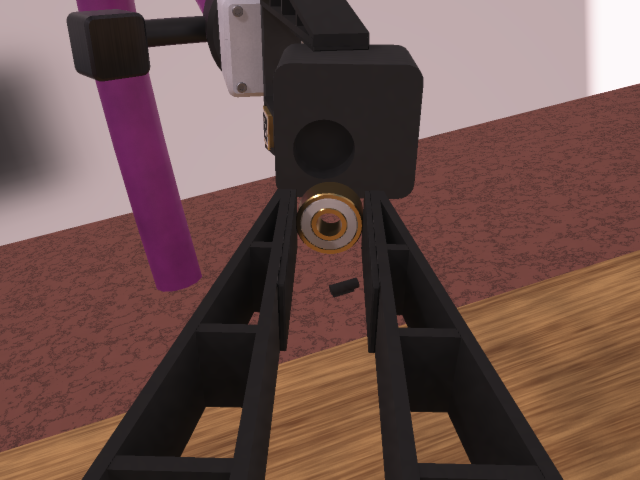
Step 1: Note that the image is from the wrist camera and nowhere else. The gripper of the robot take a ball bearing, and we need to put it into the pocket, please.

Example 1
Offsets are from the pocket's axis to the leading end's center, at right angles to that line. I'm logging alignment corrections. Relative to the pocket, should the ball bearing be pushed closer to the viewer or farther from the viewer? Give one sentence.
It should be pushed closer to the viewer.

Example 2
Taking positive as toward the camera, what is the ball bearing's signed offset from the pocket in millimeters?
-8.9 mm

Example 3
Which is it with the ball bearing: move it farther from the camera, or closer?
Move it closer to the camera, 8.9 mm.

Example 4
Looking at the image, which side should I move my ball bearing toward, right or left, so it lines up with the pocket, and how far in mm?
Left, 2.3 mm

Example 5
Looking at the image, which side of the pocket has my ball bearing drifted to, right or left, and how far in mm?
Right, 2.3 mm

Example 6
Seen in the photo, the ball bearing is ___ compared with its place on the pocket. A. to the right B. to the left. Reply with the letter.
A
